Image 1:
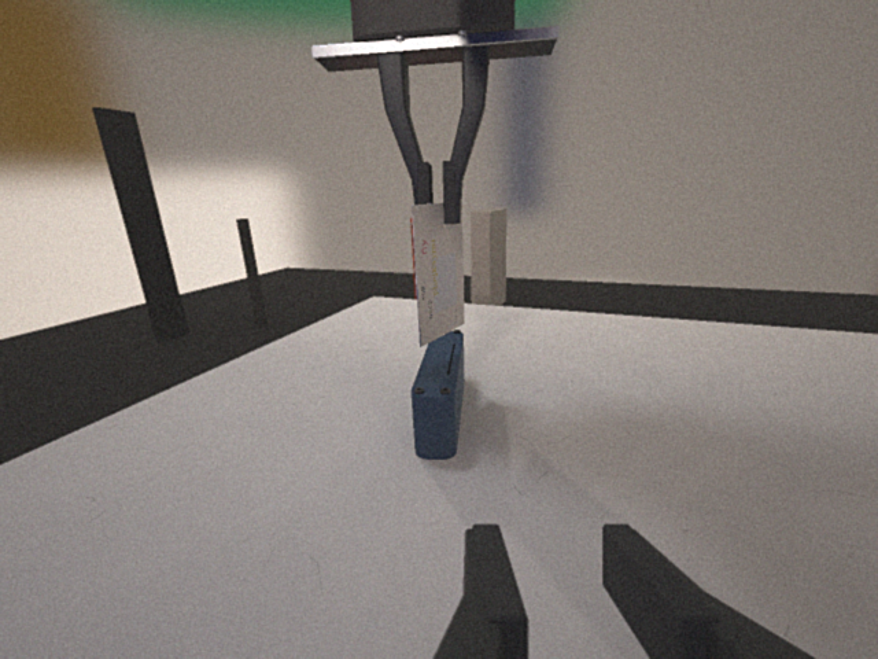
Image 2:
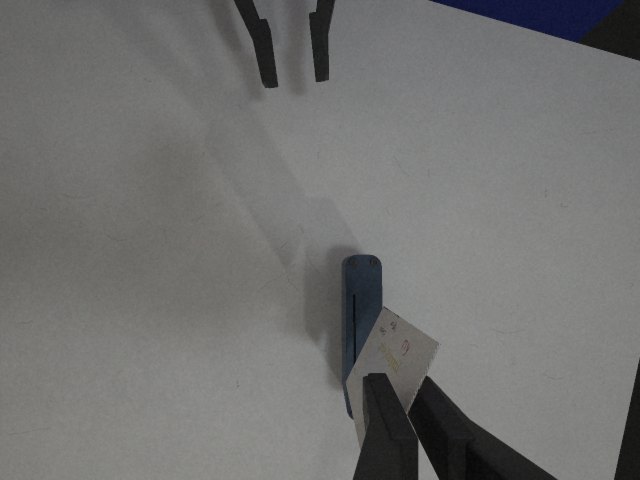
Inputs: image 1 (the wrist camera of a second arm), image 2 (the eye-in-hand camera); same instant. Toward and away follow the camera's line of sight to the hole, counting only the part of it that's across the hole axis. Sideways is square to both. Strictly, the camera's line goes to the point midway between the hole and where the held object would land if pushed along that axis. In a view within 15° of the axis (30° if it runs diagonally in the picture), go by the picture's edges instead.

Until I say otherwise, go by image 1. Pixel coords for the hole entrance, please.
(451, 358)

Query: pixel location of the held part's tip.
(443, 334)

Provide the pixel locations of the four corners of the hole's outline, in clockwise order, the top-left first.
(453, 344), (455, 344), (449, 375), (446, 375)

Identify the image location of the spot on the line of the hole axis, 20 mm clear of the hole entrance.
(450, 331)

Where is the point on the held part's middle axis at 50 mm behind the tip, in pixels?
(440, 261)

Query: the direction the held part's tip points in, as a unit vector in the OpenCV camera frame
[0.04, 0.95, 0.32]

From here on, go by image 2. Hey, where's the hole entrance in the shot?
(354, 333)

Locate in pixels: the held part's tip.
(365, 343)

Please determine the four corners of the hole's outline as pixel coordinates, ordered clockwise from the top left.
(352, 295), (355, 295), (356, 373), (353, 373)

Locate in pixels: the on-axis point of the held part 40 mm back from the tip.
(378, 366)

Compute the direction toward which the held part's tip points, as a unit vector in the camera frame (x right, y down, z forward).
[0.00, 0.08, 1.00]

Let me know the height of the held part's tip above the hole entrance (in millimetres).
16.5 mm

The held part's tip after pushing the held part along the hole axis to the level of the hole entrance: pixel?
(361, 337)

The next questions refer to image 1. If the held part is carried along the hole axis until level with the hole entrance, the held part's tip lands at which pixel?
(444, 357)

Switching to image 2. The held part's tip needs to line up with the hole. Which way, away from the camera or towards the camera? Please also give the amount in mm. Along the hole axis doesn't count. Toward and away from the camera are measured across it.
towards, 4.5 mm

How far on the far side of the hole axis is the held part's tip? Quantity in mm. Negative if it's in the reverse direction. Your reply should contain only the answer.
4.5

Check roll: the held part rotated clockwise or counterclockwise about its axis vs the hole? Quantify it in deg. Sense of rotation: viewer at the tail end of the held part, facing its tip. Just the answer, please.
clockwise, 28 degrees

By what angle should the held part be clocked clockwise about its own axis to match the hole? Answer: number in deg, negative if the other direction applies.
-28

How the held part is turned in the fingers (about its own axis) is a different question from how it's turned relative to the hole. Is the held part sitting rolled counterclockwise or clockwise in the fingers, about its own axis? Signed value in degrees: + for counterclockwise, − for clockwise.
-28

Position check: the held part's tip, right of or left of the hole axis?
right

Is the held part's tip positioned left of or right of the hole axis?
right

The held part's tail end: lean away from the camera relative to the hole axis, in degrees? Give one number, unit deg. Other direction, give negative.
0

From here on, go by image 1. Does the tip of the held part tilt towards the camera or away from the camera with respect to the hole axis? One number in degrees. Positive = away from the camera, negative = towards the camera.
0

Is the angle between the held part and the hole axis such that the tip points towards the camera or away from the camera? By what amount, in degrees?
0 degrees
